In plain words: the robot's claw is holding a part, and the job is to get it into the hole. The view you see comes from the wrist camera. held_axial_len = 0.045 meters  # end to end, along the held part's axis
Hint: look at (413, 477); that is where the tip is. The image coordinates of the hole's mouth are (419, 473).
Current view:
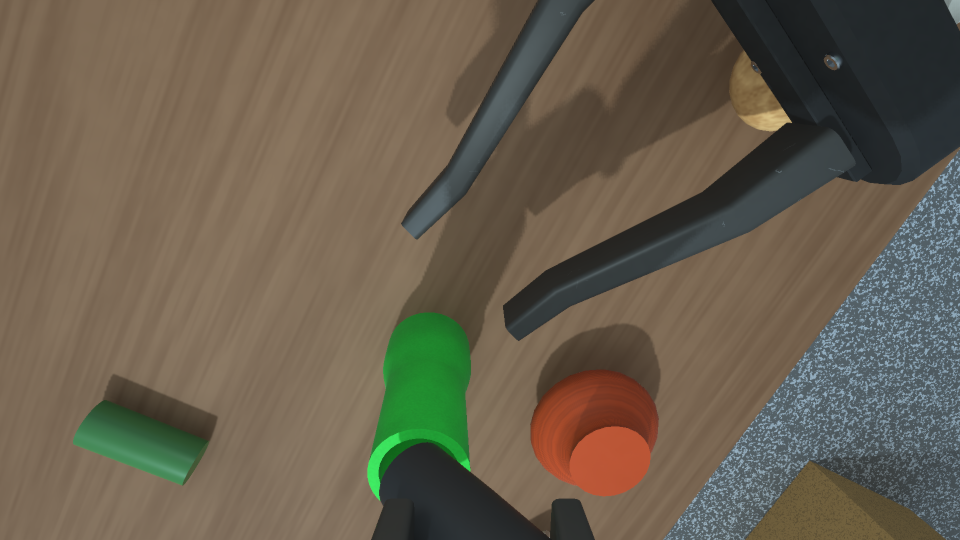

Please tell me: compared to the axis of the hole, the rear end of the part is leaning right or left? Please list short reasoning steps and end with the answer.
Tip at (413, 477)
20 mm back along its center line: (454, 521)
If it were straight, that would be at (408, 532)
The difference has a component of 46.1 px right
At about 4.02 px/mm, that's 46.1 / 4.02 = 11.5 mm
Its rear end leans asin(11.5 / 20) = 35° that way, so its tip points left
Answer: right
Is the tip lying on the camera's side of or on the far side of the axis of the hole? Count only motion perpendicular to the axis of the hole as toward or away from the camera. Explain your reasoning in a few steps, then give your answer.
Tip at (413, 477), hole at (419, 473)
Gap along the axis ≈ 8.0 mm
Pushed straight in, it lands at (415, 459)
Its miss has a component of 13.9 px towards the camera
Scale that way ≈ 2.83 px/mm
Offset = 13.9 / 2.83 = 4.9 mm
Answer: camera's side
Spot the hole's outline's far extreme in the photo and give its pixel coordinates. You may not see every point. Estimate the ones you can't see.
(416, 506)
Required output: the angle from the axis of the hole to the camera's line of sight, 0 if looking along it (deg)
38
